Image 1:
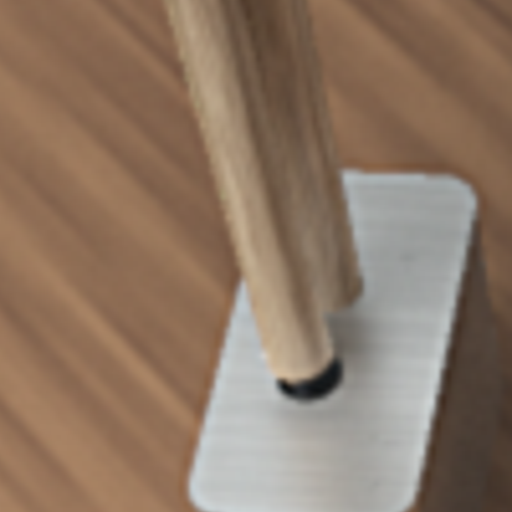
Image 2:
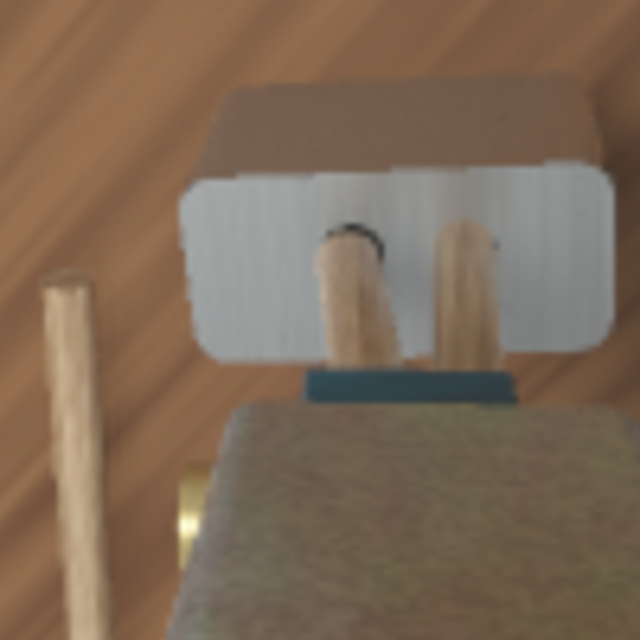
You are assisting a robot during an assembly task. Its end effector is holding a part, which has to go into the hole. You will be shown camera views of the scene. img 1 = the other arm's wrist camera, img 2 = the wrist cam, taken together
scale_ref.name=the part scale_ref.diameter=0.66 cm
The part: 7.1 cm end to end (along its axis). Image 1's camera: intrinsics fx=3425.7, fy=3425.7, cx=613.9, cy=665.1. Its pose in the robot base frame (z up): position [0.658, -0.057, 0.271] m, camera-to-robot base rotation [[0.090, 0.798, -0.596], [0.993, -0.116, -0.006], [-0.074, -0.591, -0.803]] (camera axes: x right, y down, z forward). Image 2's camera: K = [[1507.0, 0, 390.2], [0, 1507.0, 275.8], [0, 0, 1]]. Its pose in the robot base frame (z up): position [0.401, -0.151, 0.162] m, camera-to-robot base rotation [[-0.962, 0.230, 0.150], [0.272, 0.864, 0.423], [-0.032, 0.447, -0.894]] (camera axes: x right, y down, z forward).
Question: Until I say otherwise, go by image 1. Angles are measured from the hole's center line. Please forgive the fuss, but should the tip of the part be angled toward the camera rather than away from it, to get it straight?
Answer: No
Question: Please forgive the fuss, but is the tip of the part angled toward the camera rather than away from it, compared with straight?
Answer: Yes
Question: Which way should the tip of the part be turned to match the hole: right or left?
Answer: Left
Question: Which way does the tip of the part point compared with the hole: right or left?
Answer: Right
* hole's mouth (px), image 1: [310, 375]
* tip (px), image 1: [299, 358]
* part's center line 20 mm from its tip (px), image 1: [257, 199]
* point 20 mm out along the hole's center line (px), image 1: [279, 237]
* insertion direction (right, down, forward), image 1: [0.07, 0.59, 0.80]
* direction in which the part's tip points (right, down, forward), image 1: [0.14, 0.69, 0.71]
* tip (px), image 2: [347, 261]
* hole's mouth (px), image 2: [353, 253]
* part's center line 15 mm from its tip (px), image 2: [357, 315]
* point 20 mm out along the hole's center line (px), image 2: [341, 343]
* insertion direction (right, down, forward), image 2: [0.03, -0.45, 0.89]
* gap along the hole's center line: 3.0 mm
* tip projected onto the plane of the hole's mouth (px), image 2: [349, 249]
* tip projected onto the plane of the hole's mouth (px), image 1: [304, 378]
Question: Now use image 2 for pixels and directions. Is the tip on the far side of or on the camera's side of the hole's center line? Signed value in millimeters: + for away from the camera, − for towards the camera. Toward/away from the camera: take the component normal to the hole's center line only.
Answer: -0.5
